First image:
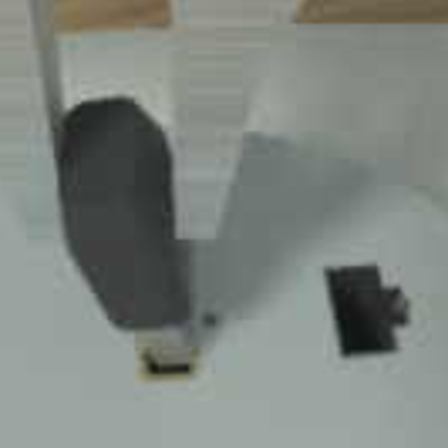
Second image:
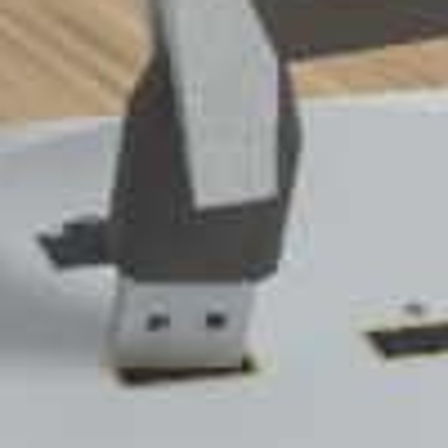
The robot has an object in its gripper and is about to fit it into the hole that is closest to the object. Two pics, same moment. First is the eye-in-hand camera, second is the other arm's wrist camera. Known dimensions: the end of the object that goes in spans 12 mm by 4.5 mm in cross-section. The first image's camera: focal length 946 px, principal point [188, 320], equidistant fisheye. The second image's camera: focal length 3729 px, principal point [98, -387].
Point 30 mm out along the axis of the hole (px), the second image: [204, 63]
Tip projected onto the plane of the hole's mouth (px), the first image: [174, 320]
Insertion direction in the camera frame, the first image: [-0.06, 0.46, 0.89]
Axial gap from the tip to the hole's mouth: 0.8 mm
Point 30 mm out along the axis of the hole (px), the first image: [177, 170]
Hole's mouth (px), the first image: [164, 325]

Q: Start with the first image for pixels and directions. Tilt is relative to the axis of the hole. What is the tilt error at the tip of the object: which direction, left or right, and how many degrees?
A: Right, 14°

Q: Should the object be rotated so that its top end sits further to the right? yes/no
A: yes
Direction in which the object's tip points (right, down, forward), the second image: [-0.12, 0.85, 0.51]
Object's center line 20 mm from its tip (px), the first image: [134, 227]

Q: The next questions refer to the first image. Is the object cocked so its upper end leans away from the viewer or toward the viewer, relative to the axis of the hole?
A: Toward

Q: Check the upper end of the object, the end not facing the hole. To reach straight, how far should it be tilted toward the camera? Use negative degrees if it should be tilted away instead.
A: -2°

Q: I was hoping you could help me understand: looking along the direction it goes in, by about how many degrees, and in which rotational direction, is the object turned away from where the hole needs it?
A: 7° clockwise

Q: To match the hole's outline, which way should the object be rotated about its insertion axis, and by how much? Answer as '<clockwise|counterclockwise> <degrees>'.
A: counterclockwise 7
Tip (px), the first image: [174, 317]
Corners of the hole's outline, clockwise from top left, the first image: [136, 279], [180, 276], [193, 373], [147, 377]
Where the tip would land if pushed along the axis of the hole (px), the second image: [173, 359]
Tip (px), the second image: [174, 352]

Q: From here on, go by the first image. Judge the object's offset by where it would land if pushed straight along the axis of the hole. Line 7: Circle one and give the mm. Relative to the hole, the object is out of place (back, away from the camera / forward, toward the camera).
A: Back, away from the camera, 0.7 mm

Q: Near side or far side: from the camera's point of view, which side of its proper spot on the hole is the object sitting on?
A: Far side
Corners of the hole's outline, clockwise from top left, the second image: [108, 358], [239, 345], [258, 372], [125, 386]
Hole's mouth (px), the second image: [183, 365]

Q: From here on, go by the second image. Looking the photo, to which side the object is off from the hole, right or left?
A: Left

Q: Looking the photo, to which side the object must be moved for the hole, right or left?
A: Right

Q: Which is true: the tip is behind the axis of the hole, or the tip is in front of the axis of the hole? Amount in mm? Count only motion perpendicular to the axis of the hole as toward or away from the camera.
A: 1.0 mm behind

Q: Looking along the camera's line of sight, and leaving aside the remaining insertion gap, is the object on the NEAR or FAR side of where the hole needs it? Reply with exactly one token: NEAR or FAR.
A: FAR
